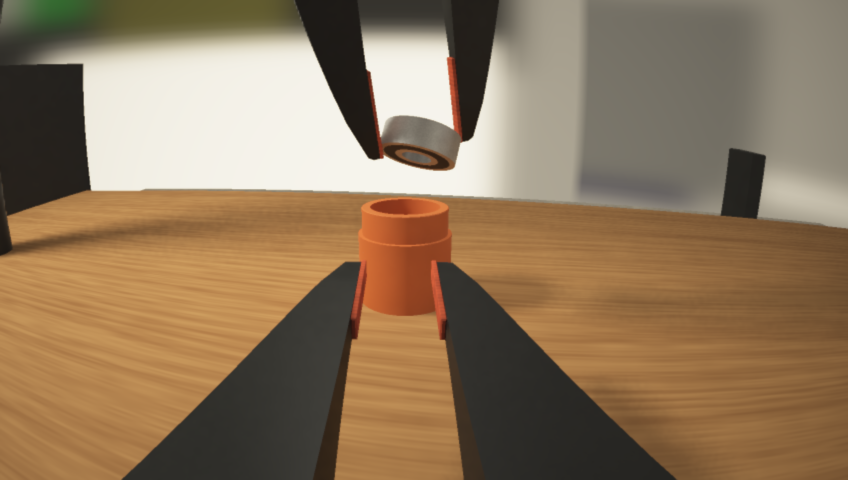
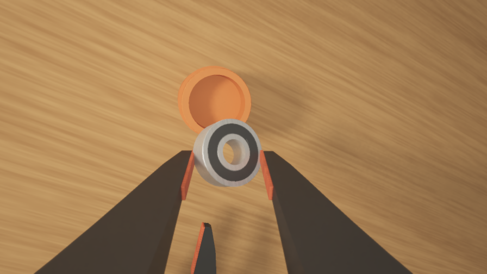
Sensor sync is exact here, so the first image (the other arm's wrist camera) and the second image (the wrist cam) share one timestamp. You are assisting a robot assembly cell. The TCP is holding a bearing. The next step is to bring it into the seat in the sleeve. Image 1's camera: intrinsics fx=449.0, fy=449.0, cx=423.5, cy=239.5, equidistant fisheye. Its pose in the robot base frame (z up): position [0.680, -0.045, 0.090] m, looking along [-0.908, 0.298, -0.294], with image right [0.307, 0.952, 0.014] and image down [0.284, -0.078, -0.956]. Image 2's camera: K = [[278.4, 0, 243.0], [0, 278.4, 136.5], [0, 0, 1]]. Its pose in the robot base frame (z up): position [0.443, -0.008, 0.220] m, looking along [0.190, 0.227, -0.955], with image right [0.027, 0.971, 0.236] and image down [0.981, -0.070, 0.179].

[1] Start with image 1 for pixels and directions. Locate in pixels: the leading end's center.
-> x=416, y=157
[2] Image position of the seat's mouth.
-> x=405, y=206
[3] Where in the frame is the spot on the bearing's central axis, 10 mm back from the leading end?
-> x=421, y=137
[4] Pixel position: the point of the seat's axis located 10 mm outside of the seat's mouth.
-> x=405, y=187
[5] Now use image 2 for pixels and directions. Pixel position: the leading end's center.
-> x=223, y=154
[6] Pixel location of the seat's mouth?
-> x=217, y=103
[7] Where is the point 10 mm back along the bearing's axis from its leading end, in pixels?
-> x=231, y=152
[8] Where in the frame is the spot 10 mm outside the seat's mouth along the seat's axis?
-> x=219, y=104
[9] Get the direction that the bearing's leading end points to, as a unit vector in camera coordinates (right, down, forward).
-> [-0.52, 0.16, 0.84]
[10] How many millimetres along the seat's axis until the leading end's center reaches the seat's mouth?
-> 29.1 mm
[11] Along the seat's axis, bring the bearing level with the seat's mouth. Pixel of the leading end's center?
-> x=215, y=144
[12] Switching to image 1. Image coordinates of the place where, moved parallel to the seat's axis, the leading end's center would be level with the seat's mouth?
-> x=415, y=218
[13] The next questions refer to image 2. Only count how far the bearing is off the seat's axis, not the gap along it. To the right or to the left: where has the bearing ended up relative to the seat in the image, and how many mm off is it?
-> To the left, 1.6 mm
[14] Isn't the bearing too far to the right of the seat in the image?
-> No
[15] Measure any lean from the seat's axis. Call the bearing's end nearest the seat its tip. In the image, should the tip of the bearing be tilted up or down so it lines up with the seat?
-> up
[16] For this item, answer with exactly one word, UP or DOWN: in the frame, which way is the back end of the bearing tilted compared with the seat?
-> UP
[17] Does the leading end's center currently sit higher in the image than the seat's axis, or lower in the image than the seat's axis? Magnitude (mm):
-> 27.1 mm lower
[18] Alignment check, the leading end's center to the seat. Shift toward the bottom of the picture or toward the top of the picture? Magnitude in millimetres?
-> 27.1 mm up
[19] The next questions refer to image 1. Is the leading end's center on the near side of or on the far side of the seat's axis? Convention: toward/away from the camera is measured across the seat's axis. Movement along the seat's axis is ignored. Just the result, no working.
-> near side
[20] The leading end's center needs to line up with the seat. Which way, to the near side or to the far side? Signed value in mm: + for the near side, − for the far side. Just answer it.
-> -26.6
